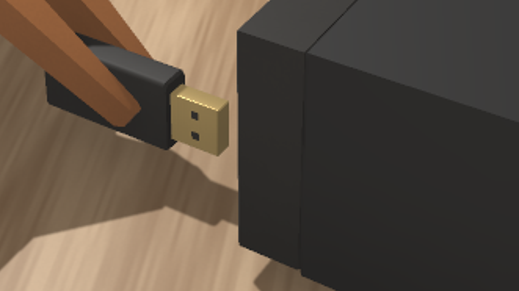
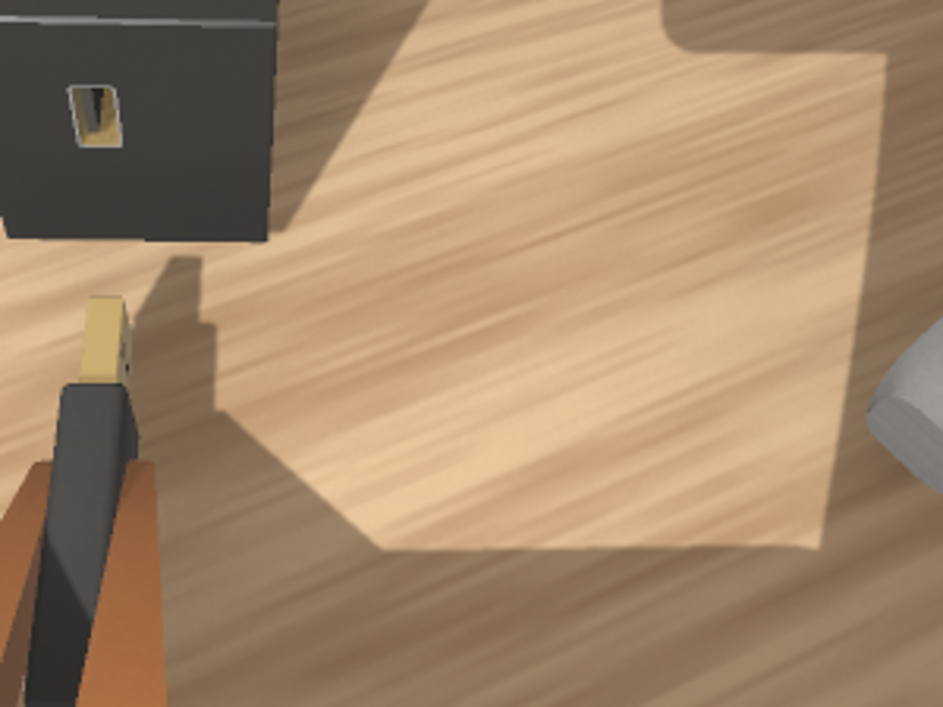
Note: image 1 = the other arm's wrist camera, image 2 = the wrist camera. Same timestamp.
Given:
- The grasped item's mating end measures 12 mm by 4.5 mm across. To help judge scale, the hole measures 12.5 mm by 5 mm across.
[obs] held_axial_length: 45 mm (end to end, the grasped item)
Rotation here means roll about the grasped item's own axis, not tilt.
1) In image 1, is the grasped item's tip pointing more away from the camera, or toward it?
toward

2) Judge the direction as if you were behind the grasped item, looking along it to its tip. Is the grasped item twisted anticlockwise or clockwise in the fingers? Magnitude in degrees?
0°

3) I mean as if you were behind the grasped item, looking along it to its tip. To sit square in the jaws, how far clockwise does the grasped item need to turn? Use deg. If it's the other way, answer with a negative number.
0
